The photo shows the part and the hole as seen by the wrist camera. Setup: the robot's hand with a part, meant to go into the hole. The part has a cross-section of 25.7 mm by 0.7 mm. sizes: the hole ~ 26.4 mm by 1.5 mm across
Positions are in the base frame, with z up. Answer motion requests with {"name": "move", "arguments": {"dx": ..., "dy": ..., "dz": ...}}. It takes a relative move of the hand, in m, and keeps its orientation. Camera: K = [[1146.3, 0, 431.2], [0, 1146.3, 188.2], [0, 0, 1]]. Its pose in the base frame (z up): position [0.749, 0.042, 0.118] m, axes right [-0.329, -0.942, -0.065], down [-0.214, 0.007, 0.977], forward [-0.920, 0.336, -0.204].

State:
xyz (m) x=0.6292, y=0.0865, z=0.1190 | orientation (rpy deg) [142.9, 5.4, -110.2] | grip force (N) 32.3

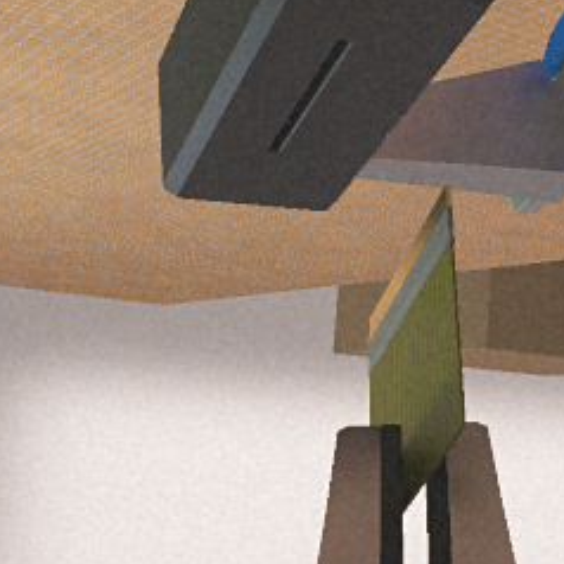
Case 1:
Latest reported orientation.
[142.9, 5.4, -110.2]

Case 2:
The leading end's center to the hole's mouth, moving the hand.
{"name": "move", "arguments": {"dx": 0.0041, "dy": 0.0142, "dz": -0.0199}}
